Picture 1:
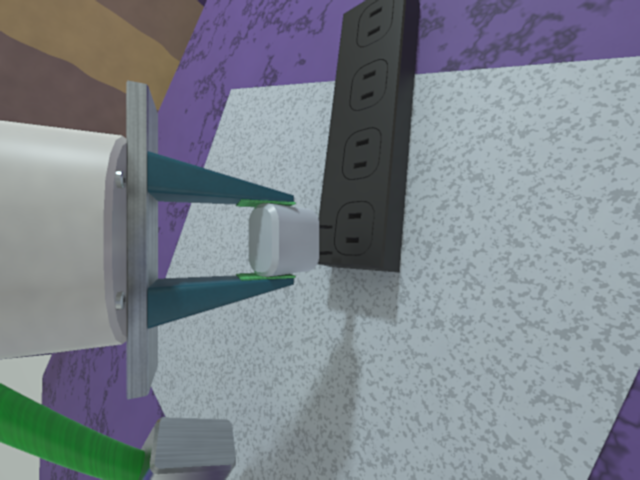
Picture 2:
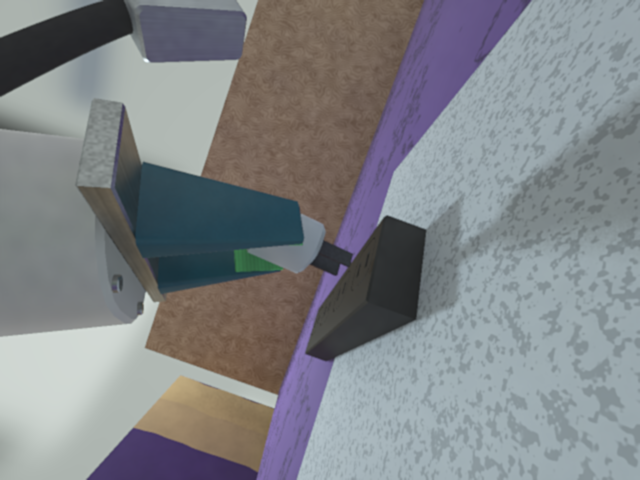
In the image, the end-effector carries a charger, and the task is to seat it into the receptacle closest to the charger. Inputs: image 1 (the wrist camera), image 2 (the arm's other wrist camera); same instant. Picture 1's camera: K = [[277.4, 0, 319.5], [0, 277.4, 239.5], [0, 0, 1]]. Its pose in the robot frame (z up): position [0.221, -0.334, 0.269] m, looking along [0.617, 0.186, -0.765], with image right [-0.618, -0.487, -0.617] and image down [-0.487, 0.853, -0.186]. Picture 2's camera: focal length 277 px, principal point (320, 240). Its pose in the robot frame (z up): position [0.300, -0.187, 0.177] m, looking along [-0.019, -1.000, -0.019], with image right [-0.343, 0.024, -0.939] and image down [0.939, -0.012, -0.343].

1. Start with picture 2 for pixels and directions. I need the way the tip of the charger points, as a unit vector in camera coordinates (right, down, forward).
[0.89, 0.41, 0.19]
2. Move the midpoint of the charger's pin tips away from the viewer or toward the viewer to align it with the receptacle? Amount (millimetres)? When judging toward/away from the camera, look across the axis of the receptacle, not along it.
10.9 mm away
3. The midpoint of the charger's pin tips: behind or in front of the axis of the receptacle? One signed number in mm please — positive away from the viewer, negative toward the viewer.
-10.9
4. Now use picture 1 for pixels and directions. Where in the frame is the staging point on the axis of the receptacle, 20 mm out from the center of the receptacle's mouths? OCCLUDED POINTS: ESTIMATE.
(330, 218)
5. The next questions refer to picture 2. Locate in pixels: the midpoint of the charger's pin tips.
(344, 265)
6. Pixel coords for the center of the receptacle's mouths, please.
(362, 264)
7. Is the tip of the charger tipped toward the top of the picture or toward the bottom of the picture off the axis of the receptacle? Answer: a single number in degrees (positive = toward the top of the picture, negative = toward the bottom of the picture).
-4.3
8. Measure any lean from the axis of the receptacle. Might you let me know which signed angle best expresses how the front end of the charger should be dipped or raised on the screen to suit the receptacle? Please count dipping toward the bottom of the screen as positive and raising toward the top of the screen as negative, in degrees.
-4.3°
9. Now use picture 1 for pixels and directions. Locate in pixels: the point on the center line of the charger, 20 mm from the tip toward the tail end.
(300, 239)
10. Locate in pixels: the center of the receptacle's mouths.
(353, 228)
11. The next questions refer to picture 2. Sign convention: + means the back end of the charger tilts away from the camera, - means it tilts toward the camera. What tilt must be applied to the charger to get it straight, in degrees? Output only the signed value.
+9.9
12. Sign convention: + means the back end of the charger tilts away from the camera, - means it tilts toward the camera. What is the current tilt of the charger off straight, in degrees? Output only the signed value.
-9.9
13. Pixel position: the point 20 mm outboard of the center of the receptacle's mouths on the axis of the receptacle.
(324, 250)
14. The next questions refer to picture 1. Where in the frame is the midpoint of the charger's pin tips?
(327, 239)
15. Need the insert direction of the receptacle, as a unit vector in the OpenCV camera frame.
[0.62, 0.19, 0.76]
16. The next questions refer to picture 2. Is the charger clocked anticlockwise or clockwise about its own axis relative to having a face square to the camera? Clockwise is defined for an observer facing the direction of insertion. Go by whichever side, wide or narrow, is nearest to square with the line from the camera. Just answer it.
anticlockwise
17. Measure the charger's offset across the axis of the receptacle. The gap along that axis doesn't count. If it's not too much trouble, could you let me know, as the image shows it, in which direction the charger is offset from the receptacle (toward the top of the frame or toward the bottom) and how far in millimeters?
Toward the bottom of the frame, 3.2 mm
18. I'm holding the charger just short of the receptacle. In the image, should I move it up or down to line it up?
up
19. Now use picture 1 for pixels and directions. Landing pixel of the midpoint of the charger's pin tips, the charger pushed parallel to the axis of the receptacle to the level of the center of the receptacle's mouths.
(338, 243)
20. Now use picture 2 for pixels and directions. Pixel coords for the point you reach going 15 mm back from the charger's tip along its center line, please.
(314, 251)
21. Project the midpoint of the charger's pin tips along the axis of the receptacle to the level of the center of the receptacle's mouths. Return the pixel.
(365, 273)
